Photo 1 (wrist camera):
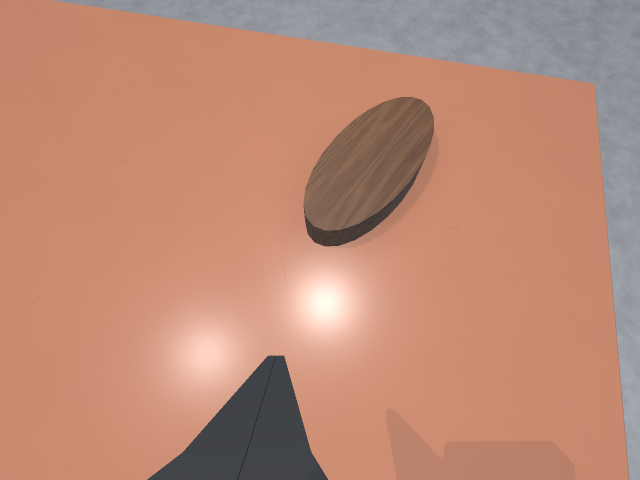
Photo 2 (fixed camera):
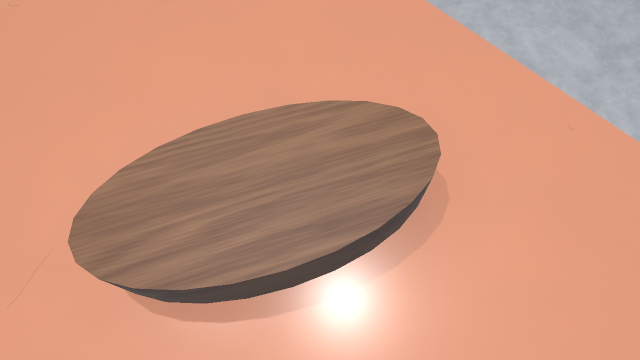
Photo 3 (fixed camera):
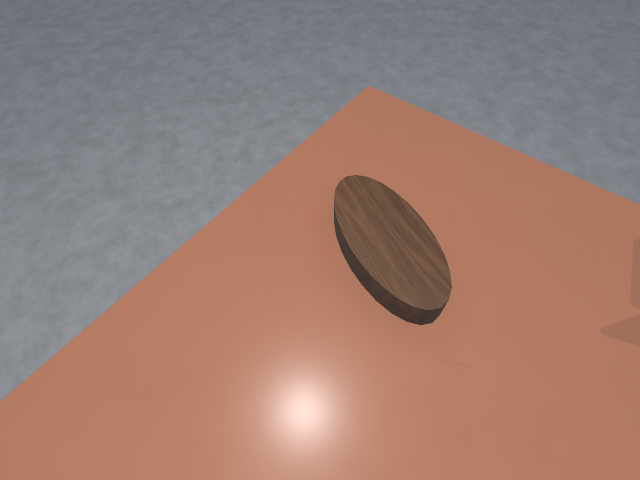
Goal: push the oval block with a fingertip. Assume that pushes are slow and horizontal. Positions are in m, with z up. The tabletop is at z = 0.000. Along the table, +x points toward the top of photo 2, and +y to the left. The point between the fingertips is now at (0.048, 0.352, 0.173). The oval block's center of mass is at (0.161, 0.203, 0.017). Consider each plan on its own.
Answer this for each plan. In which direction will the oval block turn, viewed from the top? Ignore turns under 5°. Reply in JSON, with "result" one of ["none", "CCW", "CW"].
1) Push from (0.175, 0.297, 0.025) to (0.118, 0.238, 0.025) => {"result": "CCW"}
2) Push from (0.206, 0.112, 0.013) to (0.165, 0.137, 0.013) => {"result": "CW"}
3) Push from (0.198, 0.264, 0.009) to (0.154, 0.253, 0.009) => {"result": "CCW"}
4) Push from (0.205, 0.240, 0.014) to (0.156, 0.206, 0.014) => {"result": "CCW"}
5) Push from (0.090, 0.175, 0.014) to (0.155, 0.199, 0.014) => {"result": "none"}
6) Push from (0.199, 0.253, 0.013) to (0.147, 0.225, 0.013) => {"result": "CCW"}
